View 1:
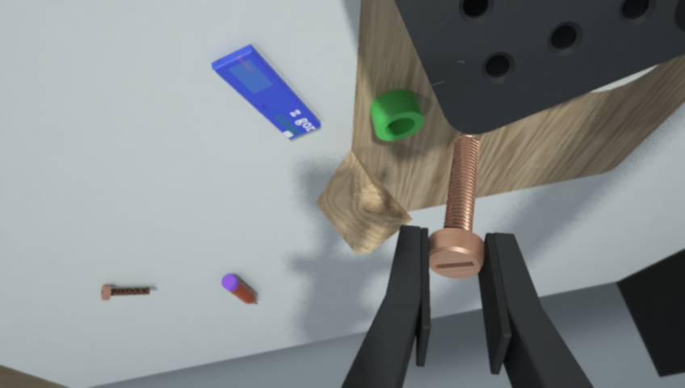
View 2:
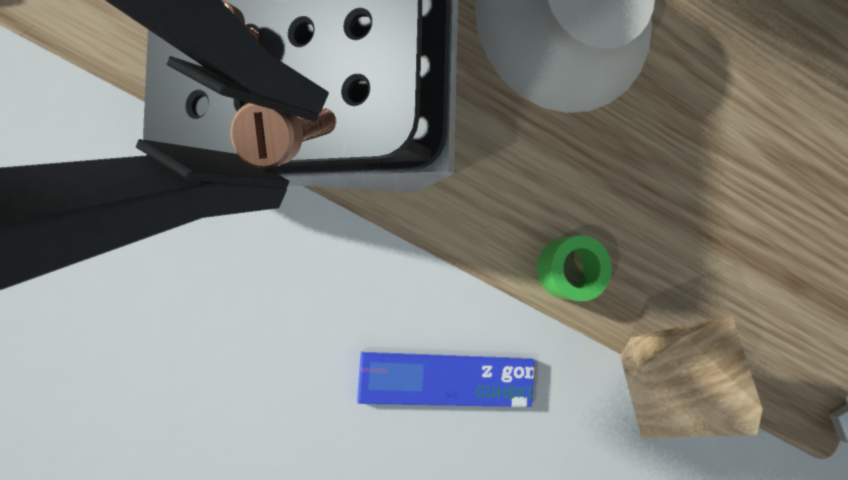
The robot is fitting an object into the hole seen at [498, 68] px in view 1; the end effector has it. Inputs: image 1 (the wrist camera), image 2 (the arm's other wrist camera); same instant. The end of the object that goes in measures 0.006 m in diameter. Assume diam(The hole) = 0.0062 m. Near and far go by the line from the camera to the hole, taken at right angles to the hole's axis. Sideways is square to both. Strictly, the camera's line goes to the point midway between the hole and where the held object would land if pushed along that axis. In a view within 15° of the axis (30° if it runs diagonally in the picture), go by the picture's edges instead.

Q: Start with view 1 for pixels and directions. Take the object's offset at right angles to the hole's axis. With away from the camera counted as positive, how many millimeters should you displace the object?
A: -4.4 mm
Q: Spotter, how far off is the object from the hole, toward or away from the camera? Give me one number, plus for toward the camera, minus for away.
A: -4.4 mm
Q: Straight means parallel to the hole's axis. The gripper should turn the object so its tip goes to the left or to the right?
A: So the tip goes to the left.
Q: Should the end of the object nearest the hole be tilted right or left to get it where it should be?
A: left
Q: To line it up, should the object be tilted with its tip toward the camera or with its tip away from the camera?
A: Tilt it 12° with its tip away from the camera.
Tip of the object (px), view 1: [467, 143]
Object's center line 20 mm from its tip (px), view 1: [459, 209]
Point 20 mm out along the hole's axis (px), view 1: [515, 97]
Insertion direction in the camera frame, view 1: [0.06, -0.54, 0.84]
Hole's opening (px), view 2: [355, 89]
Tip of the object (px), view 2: [324, 121]
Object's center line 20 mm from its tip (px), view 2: [290, 128]
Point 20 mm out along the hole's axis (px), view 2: [314, 66]
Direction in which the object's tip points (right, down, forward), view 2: [0.17, -0.25, 0.95]
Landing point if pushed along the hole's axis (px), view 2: [371, 141]
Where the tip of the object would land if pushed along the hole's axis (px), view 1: [455, 105]
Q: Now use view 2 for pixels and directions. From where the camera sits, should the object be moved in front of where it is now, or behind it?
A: behind
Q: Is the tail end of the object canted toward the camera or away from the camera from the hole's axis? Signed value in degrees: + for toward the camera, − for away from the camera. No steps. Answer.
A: 19
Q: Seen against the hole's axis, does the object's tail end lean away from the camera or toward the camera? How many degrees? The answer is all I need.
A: Toward, 19°
